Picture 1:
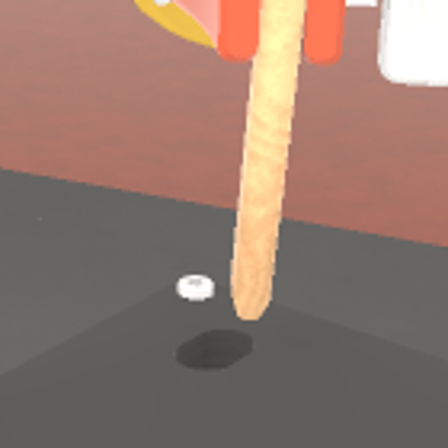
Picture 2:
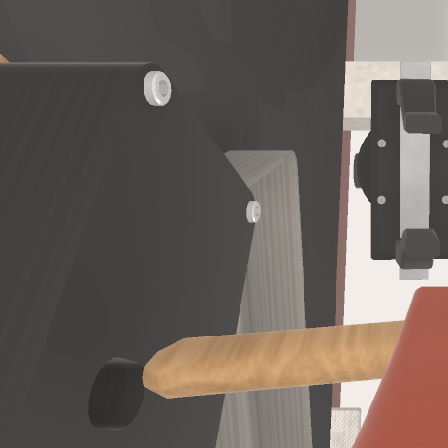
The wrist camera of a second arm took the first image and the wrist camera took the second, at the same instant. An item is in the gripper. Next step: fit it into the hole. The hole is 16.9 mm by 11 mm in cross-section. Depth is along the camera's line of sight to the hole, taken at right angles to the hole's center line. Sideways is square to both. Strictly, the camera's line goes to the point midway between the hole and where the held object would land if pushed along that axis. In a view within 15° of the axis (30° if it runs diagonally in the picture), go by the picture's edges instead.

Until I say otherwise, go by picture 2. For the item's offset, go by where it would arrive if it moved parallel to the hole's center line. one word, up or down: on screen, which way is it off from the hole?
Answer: up

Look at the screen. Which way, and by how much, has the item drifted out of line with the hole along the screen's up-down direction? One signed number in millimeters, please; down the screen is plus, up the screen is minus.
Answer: -3.9 mm

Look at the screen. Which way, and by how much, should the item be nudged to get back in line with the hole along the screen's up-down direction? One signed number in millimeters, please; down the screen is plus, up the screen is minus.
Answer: +3.9 mm

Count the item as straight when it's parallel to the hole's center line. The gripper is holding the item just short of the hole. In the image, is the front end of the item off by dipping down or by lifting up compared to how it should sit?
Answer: down

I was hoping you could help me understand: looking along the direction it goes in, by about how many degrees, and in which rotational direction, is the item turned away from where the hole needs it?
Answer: 38° counterclockwise

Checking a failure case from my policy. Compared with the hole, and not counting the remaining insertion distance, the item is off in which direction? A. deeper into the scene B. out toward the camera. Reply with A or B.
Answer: B

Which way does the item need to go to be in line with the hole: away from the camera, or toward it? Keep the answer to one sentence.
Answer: It needs to go away from the camera.

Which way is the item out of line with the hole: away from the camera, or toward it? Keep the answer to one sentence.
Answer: It is out of line toward the camera.

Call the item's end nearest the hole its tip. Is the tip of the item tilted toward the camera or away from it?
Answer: toward
